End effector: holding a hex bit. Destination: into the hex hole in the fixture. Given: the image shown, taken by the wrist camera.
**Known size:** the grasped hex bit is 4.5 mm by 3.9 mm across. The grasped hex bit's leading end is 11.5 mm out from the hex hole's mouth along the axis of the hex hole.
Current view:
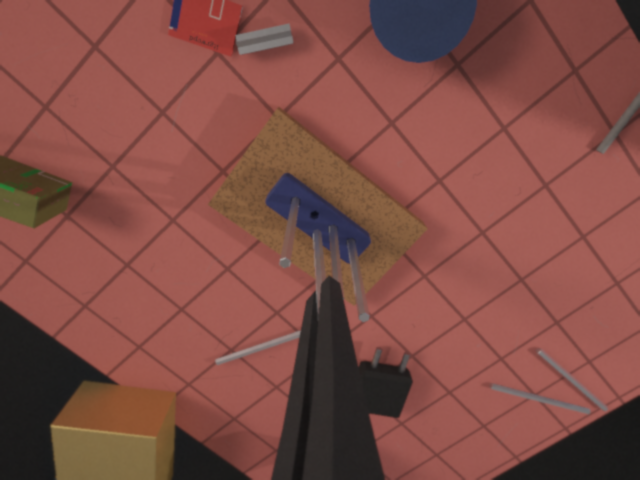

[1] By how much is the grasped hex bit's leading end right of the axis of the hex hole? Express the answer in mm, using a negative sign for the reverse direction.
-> 1.5

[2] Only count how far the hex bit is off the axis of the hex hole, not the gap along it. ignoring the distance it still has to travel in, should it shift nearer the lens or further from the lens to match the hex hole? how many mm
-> nearer the lens, 5.3 mm

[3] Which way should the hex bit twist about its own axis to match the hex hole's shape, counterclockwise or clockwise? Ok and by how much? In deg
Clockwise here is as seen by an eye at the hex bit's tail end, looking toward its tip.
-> Can't tell exactly from this view: probably between 25 degrees clockwise and 5 degrees counterclockwise. I'd look again from closer, or from another side.
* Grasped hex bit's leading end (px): [317, 232]
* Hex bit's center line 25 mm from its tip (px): [318, 253]
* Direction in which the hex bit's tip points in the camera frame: [-0.04, -0.37, 0.93]
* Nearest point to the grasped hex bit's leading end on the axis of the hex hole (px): [314, 223]
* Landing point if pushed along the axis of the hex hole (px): [317, 224]
